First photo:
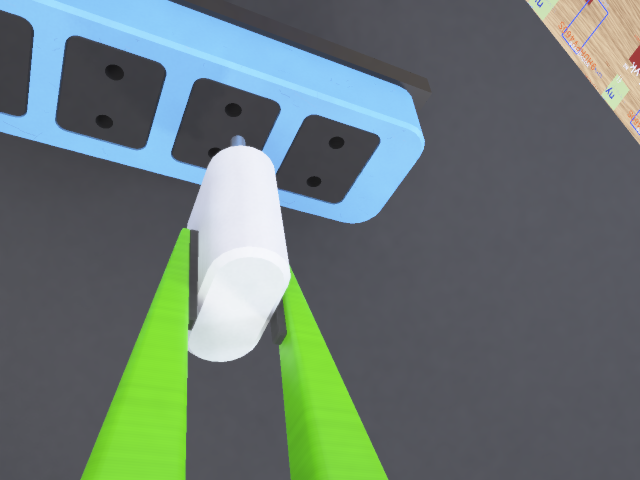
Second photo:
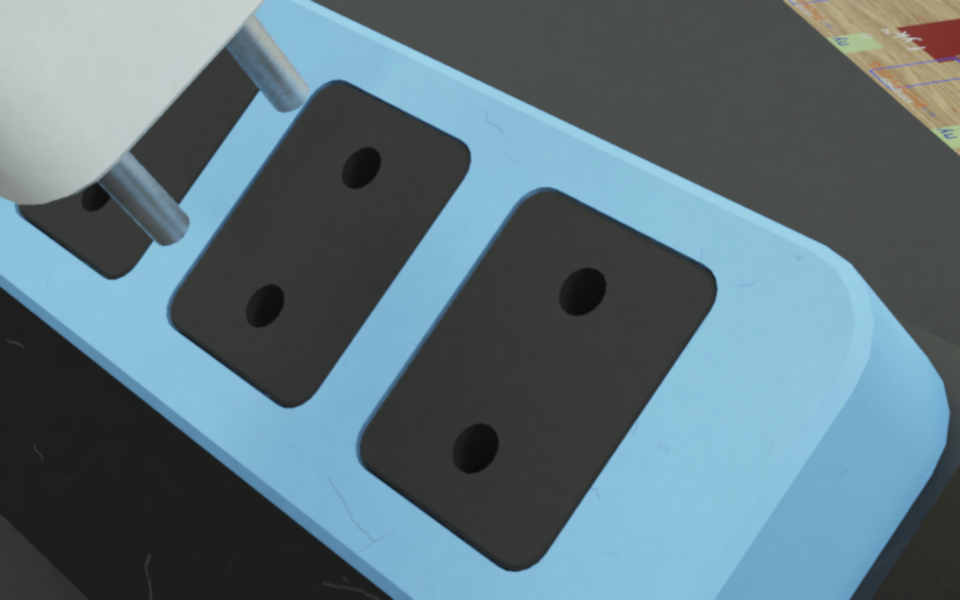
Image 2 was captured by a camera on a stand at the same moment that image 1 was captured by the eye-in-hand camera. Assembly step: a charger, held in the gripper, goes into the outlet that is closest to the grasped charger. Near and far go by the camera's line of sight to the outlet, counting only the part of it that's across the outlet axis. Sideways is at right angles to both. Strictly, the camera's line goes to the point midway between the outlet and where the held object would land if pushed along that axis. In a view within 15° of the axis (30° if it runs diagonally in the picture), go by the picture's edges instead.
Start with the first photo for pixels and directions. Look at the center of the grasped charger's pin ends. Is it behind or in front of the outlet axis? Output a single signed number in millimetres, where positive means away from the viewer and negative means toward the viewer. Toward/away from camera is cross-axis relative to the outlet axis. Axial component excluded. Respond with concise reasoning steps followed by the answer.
The first photo: tip at (228, 166), outlet at (224, 132)
The second photo: tip at (234, 164), outlet at (313, 236)
Let g be the gap along the axis, d the offset away from the first photo's camera, and s the offset to the right in the first photo
s ≈ 1.8 mm
In the first photo it looks 10.2 mm out along the axis: 0.62 g + 0.79 d - 0.01 s = 10.2
In the second photo it looks 11.2 mm out along the axis: 0.72 g - 0.23 d - 0.65 s = 11.2
Solving: g = 17.0 mm, d = -0.4 mm
Answer: -0.4

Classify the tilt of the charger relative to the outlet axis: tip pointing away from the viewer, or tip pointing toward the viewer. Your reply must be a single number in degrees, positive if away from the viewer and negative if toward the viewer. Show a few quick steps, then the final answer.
If it were straight, the charger would be seen about 41° from end-on
It's seen about 33° from end-on
Its rear end leans 41 - 33 = 8° toward the viewer, so its tip points away from the viewer
Answer: 8

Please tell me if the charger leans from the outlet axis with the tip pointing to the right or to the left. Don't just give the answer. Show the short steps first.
Tip at (228, 166)
50 mm back along its center line: (233, 279)
If it were straight, that would be at (221, 298)
The difference has a component of 10.5 px to the right
At about 4.08 px/mm, that's 10.5 / 4.08 = 2.6 mm
Its rear end leans asin(2.6 / 50) = 3° that way, so its tip points to the left
Answer: left
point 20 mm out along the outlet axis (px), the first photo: (221, 173)
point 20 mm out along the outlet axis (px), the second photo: (203, 151)
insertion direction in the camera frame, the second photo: [0.51, 0.42, 0.75]
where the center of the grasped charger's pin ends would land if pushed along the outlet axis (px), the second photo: (325, 236)
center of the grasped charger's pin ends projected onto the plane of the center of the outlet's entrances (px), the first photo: (229, 132)

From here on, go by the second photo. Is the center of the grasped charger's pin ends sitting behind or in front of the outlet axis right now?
in front

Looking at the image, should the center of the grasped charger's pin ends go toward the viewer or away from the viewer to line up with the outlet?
away

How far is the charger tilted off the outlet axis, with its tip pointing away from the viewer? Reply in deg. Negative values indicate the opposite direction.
0

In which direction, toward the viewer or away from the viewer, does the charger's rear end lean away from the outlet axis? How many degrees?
0°
